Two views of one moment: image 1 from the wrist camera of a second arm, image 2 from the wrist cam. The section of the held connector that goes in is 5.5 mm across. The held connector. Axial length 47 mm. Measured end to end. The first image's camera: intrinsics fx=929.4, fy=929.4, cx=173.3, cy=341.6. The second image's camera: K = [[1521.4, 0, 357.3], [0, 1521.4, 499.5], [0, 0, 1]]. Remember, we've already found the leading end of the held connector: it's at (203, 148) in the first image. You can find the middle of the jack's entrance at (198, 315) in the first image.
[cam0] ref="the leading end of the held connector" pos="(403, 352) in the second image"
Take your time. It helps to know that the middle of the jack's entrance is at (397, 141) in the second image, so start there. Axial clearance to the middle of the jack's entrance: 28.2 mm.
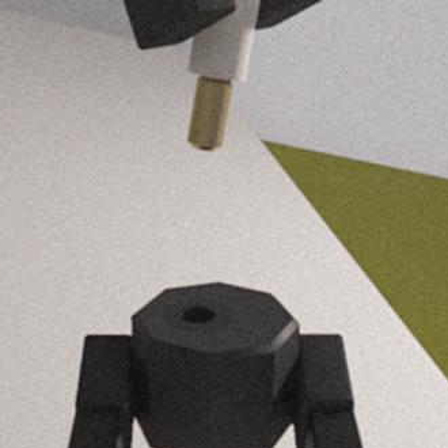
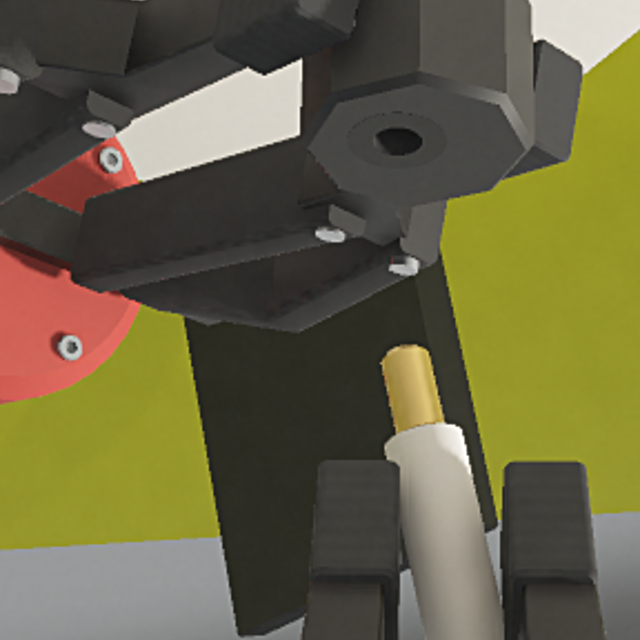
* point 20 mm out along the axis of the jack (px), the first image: (199, 202)
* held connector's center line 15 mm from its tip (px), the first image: (220, 48)
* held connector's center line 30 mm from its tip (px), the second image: (459, 602)
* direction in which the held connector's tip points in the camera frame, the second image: [-0.19, -0.92, 0.34]
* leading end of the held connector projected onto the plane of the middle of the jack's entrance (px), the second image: (406, 138)
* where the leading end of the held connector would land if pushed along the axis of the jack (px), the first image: (200, 312)

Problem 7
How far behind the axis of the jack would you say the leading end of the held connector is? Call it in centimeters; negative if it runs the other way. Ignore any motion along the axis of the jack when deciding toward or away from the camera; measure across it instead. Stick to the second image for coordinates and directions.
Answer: -0.06

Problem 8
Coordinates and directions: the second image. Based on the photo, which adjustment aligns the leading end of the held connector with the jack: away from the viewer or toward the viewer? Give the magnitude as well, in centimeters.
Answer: away, 0.06 cm

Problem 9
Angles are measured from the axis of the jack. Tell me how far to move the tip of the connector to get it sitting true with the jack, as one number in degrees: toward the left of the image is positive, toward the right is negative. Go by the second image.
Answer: -12°

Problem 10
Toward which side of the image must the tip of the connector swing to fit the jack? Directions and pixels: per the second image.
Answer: Right

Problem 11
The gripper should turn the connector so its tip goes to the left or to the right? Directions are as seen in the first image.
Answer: So the tip goes to the right.
